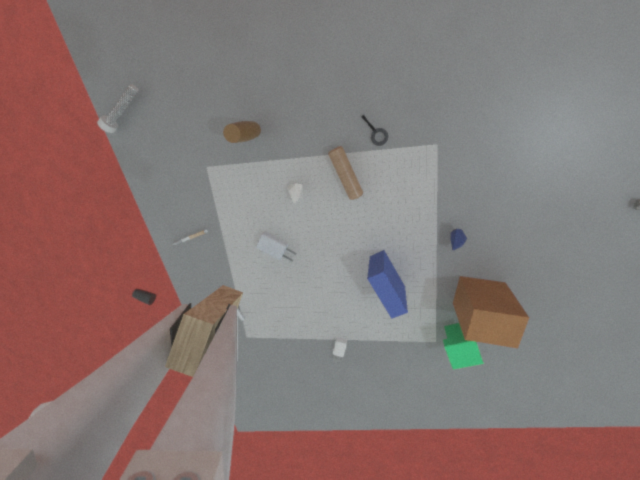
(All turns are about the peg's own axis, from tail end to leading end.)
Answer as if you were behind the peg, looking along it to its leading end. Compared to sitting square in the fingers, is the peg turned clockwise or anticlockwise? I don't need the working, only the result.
clockwise
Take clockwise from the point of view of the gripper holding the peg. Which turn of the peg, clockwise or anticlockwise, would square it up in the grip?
anticlockwise
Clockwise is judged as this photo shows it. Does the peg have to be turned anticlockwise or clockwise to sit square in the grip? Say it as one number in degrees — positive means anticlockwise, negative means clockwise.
19
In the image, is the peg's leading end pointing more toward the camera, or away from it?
away
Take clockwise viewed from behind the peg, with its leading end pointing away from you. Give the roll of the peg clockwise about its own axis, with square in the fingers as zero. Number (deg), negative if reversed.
19
